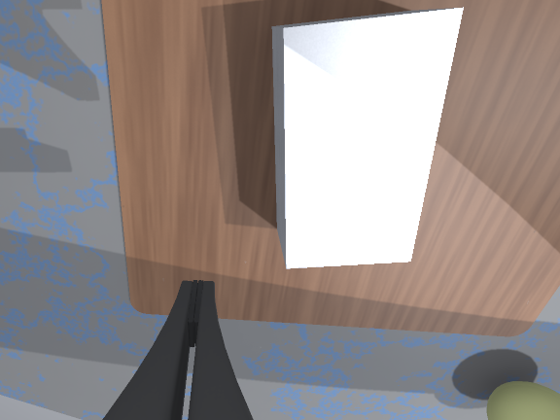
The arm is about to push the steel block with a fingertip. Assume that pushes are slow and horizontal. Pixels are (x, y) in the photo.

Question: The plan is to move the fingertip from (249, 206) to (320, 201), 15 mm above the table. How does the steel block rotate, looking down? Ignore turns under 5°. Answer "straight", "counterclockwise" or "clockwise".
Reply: counterclockwise
